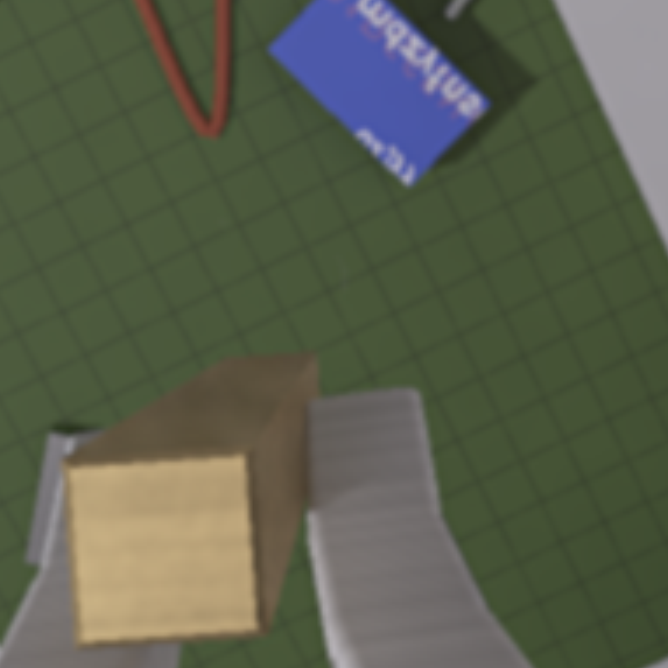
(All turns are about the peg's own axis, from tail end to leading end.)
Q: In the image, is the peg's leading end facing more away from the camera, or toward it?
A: away
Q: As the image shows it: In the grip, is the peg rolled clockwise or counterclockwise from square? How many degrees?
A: clockwise, 4.2°
